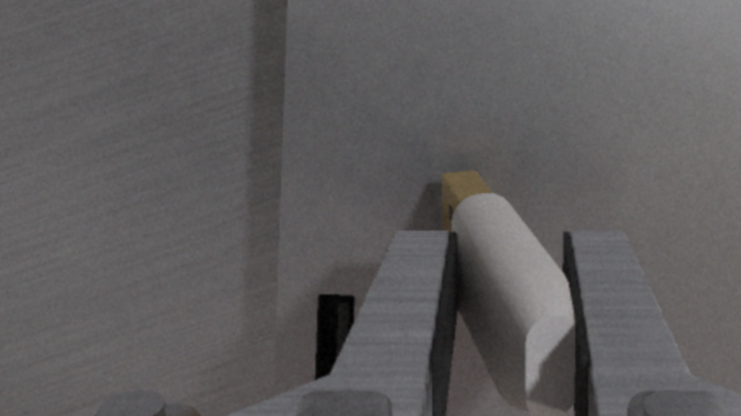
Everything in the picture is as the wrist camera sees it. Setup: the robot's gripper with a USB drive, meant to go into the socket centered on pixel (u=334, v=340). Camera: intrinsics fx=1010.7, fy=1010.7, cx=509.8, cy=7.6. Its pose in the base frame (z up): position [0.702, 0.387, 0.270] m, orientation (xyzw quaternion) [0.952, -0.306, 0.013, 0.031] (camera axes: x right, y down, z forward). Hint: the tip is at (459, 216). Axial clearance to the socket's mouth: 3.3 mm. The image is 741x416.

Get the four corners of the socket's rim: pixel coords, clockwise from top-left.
(317, 293), (355, 295), (351, 387), (314, 386)
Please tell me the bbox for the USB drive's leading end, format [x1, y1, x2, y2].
[441, 169, 477, 263]
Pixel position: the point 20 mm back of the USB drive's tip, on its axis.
(499, 281)
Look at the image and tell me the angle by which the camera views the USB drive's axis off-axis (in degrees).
24
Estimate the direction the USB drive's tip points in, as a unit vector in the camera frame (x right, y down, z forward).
[-0.26, -0.15, 0.95]
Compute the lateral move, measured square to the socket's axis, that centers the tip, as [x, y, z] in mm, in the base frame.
[-23.3, -4.4, 0.0]
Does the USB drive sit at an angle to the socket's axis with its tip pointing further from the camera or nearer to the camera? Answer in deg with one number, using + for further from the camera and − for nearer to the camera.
-3
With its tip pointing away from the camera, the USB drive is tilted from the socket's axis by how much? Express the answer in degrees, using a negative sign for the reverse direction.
-3
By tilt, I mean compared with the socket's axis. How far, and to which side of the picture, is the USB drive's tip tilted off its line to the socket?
14° to the left
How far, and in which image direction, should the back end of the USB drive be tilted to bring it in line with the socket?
14° to the left
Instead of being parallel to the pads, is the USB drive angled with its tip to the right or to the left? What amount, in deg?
15 deg left
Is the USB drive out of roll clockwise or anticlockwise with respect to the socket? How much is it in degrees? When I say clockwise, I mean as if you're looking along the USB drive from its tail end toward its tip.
4 deg anticlockwise
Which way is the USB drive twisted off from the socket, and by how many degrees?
Counterclockwise, 4°
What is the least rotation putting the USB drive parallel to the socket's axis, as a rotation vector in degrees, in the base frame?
[-12, -7, 0]
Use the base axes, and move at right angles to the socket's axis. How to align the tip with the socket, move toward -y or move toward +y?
-y
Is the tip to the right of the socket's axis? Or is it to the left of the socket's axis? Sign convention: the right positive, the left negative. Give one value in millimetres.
12
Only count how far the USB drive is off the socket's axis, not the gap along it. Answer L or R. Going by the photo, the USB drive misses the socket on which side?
R
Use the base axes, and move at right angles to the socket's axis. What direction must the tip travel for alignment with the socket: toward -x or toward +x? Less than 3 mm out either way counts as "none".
-x
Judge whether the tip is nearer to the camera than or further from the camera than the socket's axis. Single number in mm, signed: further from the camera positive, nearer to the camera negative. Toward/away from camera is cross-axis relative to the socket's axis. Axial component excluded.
-20
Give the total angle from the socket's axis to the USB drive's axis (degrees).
14
